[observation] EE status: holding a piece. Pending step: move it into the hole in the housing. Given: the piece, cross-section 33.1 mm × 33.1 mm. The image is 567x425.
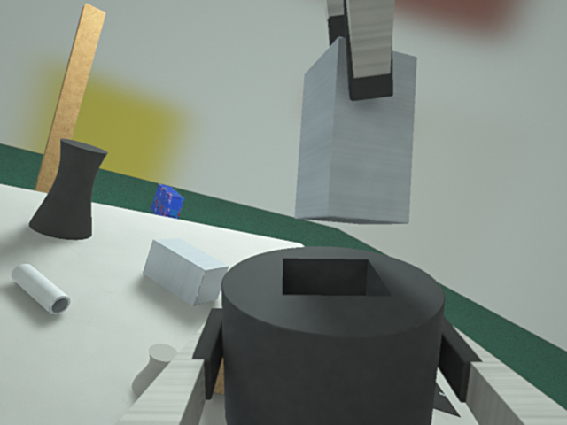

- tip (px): [347, 221]
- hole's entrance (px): [330, 274]
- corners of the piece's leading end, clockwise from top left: [295, 218], [327, 216], [407, 224], [362, 224]
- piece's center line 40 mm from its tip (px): [353, 122]
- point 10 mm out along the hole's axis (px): [331, 249]
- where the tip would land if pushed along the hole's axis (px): [345, 262]
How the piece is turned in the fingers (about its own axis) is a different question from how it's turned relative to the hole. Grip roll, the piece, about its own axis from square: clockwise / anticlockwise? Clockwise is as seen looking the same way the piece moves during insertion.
anticlockwise
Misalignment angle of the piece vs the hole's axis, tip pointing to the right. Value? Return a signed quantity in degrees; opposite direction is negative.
-1
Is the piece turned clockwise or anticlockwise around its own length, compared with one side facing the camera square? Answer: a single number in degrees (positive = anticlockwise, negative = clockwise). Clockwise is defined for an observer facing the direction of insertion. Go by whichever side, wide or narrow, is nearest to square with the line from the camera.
28
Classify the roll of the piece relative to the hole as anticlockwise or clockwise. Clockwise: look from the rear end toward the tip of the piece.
anticlockwise
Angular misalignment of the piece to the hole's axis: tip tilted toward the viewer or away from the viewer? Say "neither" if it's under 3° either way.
toward
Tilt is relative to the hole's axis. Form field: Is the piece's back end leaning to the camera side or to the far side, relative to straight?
The back end leans 16° to the far side.
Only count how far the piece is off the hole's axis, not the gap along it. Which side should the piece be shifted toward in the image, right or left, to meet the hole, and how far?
Left, 5.5 mm
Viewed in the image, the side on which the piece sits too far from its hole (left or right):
Right
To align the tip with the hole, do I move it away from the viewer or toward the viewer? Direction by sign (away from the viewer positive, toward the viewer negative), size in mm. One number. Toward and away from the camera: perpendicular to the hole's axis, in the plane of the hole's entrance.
-14.8
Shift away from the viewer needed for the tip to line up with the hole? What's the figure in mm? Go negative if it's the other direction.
-14.8
